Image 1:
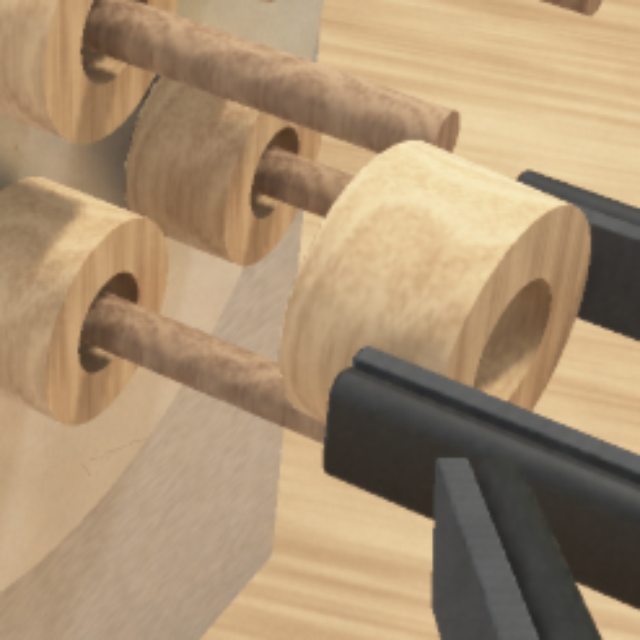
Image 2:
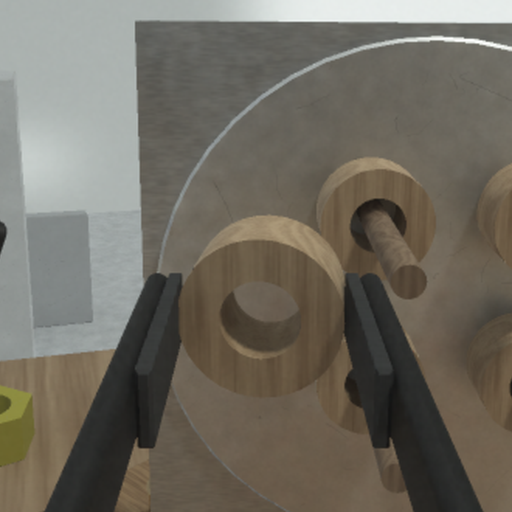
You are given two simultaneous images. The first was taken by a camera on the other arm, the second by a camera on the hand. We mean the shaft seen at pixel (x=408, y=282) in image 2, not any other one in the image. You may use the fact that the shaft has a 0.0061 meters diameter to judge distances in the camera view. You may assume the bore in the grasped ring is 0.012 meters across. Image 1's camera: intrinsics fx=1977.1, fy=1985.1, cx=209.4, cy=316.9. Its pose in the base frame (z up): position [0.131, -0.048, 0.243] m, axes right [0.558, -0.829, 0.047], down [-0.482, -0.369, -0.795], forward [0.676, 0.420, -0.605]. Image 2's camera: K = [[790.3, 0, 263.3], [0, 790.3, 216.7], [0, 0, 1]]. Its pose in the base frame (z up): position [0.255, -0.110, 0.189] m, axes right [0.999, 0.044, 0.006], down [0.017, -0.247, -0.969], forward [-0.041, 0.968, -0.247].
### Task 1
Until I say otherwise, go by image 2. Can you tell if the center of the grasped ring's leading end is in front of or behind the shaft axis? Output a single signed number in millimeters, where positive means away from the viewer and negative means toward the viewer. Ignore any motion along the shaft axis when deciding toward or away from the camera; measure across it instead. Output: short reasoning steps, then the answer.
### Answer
Image 2: leading end at [269, 287], shaft at [408, 282]
Image 1: leading end at [363, 277], shaft at [445, 142]
Let g be the gap along the axis, d the offset away from image 2's camera, and s the offset to the right in image 2
s ≈ -22.4 mm
In image 2 it looks -9.5 mm out along the axis: 0.37 g + 0.91 d + 0.21 s = -9.5
In image 1 it looks -2.6 mm out along the axis: 0.95 g + 0.24 d + 0.2 s = -2.6
Solving: g = 3.7 mm, d = -6.8 mm
So: -6.8
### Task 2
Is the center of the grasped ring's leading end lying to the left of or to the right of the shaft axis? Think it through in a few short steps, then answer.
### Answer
Leading end at [269, 287], shaft at [408, 282]
Gap along the axis ≈ 3.7 mm
Pushed straight on, it lands at [269, 280]
Its miss has a component of 133.6 px to the left
Scale that way ≈ 5.98 px/mm
Offset = 133.6 / 5.98 = 22.3 mm
So: Left
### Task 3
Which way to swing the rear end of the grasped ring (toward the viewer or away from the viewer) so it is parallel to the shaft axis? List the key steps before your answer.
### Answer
Leading end at [269, 287]
10 mm back along its center line: [263, 309]
If it were straight, that would be at [270, 309]
The difference has a component of 1.8 px toward the viewer
At about 6.26 px/mm, that's 1.8 / 6.26 = 0.3 mm
Its rear end leans asin(0.3 / 10) = 2° that way, so its leading end points away from the viewer
So: Away
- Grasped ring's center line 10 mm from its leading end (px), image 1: [465, 325]
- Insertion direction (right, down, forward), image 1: [-0.85, -0.35, 0.39]
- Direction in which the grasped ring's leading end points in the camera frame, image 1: [-0.79, -0.40, 0.46]
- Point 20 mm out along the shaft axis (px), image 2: [433, 327]
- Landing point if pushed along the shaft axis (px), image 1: [323, 262]
